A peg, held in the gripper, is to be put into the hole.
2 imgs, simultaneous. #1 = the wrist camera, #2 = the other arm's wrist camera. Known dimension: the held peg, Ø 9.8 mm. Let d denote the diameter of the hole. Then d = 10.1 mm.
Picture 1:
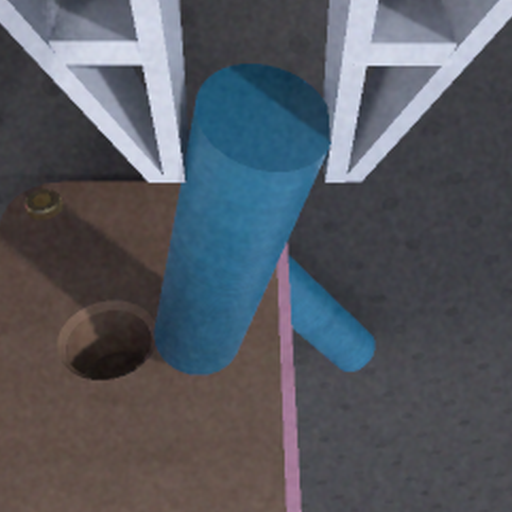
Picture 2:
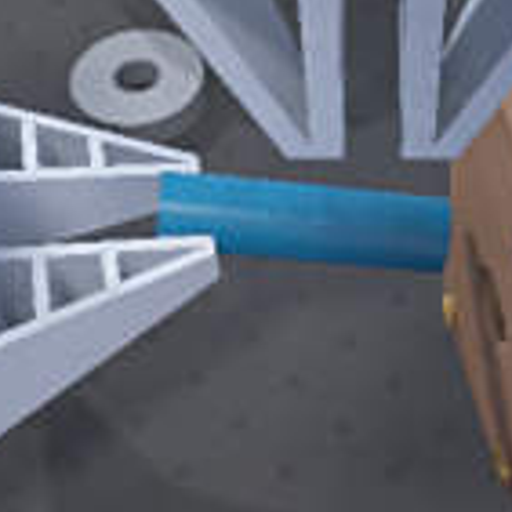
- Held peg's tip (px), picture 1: [197, 334]
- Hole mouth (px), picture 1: [107, 338]
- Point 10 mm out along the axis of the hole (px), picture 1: [92, 283]
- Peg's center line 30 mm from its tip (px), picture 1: [248, 172]
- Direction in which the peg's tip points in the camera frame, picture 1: [-0.23, 0.48, 0.84]
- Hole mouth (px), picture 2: [491, 308]
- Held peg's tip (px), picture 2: [443, 236]
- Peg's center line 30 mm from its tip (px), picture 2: [212, 214]
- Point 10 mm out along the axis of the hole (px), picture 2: [416, 324]
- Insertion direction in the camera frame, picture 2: [0.97, -0.20, 0.14]
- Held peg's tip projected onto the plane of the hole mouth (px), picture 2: [469, 231]
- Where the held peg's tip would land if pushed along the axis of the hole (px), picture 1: [199, 353]
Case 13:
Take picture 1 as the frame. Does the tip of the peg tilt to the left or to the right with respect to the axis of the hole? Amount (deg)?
Left, 9°
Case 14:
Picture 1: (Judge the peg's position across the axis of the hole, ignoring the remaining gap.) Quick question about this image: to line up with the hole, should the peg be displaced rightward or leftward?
It should be displaced leftward.
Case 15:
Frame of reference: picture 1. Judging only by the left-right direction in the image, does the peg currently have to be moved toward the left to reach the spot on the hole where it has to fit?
Yes
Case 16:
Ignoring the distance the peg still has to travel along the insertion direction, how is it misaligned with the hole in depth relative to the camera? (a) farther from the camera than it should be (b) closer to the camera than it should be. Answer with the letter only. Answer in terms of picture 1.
b
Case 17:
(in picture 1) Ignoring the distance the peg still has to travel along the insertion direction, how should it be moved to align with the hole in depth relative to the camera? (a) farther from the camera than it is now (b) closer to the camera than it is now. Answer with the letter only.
a
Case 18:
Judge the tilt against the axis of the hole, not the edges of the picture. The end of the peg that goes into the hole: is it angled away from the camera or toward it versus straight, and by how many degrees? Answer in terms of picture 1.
Away from the camera, 14°
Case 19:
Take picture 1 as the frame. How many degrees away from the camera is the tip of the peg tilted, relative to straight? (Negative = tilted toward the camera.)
14°
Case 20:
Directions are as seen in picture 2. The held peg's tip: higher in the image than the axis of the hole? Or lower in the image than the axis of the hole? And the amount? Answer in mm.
Higher, 10.5 mm
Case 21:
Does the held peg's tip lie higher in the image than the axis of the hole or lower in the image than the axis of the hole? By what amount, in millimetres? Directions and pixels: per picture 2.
Higher, 10.5 mm
